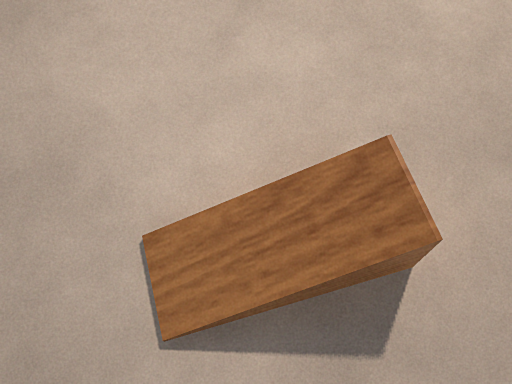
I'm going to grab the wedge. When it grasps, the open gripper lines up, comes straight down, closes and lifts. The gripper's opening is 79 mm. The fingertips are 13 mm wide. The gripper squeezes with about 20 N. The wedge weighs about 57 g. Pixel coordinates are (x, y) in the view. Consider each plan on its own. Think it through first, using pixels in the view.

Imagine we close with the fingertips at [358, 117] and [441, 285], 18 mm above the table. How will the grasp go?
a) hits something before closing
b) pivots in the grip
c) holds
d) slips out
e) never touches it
Way in: clear.
The fingers overlap it by 18 mm from their tips.
Width at the pads: 44 mm
Once gripped, the pads press on it head-on.
Weight: about 57 g
Center of mass: [311, 233], 37 mm horizontally from the middle of where it's gripped
The pads can hold that.
Answer: c

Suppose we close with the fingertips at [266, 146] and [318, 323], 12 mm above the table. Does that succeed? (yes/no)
Way in: clear.
The fingers overlap it by 12 mm from their tips.
Width at the pads: 45 mm
Once gripped, the pads press on it head-on.
Weight: about 57 g
Center of mass: [311, 233], 8 mm horizontally from the middle of where it's gripped
The pads can hold that.
Answer: yes
